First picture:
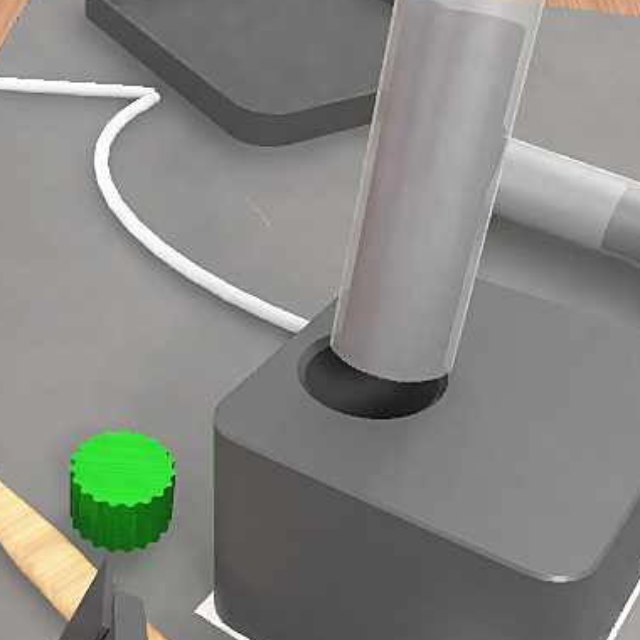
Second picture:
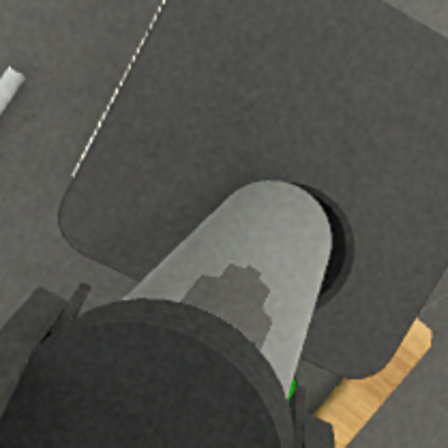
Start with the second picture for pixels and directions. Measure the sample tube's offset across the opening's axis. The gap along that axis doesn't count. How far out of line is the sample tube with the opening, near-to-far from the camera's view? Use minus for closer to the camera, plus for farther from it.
-4.6 mm
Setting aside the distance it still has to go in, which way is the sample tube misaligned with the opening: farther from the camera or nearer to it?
Nearer
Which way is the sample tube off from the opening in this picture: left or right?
left
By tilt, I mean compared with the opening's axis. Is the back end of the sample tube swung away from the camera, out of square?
No
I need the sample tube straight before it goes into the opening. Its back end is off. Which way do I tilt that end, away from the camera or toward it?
Away from the camera.
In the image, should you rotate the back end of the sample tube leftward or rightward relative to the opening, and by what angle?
Rightward, 8°
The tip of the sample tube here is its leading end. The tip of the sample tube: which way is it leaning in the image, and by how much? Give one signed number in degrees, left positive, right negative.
-8°
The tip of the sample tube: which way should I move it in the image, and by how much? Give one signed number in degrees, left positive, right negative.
8°
